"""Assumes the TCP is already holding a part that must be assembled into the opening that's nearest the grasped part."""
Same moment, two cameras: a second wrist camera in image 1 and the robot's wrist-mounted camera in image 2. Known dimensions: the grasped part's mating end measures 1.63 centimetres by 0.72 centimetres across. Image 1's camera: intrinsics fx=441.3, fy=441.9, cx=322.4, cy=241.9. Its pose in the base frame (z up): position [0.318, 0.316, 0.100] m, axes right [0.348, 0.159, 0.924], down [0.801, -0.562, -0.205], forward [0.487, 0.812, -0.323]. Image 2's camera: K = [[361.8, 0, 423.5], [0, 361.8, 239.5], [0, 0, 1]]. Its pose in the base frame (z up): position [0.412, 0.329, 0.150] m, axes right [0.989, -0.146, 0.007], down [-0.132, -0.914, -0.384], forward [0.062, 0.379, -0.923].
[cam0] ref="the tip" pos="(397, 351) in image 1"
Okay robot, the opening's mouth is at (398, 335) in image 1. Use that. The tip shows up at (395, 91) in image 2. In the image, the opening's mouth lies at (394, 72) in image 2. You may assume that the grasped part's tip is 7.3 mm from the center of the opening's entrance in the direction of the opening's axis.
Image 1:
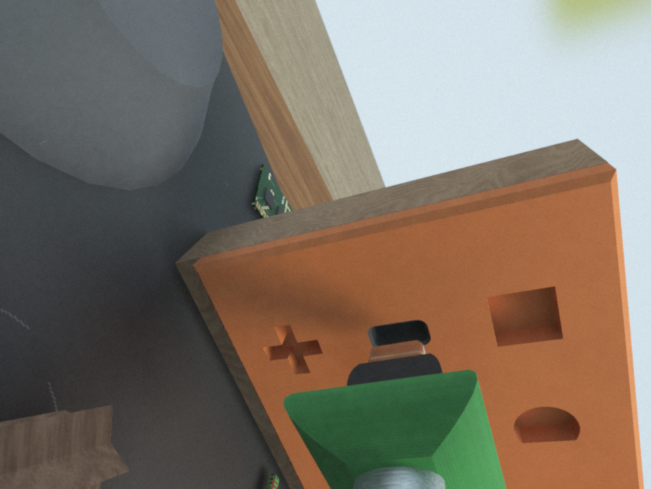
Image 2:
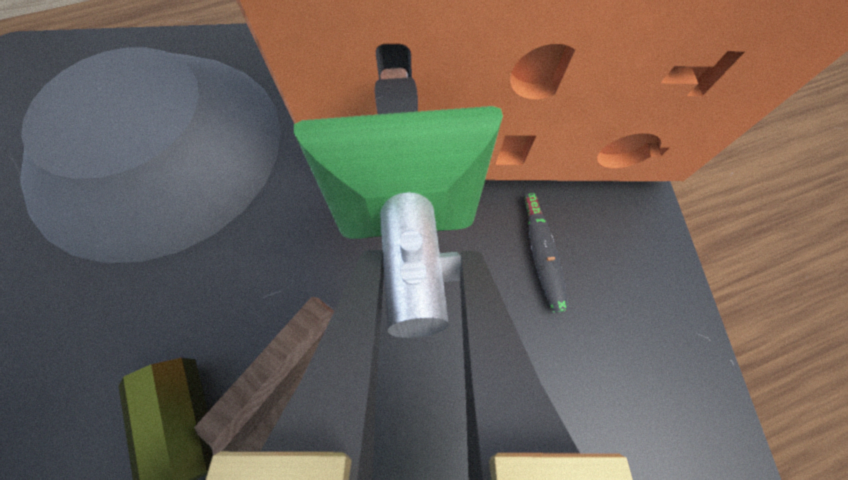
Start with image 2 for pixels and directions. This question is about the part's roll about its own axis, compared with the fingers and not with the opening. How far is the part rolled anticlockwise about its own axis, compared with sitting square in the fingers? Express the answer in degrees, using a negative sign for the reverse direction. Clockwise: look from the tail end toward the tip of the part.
0

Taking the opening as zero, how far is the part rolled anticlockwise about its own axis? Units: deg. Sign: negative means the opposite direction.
0

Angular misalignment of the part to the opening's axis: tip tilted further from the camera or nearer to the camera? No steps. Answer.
Further

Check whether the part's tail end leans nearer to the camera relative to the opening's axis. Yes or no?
Yes

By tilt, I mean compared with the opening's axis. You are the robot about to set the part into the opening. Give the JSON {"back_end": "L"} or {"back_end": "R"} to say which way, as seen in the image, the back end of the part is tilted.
{"back_end": "R"}
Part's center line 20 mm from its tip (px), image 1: (397, 407)
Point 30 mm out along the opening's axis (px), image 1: (391, 408)
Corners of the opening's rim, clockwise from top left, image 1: (368, 329), (423, 321), (429, 342), (376, 349)
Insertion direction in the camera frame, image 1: [0.21, -0.43, 0.88]
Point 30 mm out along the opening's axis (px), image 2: (390, 157)
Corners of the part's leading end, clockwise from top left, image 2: (380, 69), (406, 67), (408, 110), (385, 112)
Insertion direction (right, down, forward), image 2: [0.01, -0.92, 0.38]
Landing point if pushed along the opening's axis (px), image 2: (396, 72)
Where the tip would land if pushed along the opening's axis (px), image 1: (398, 336)
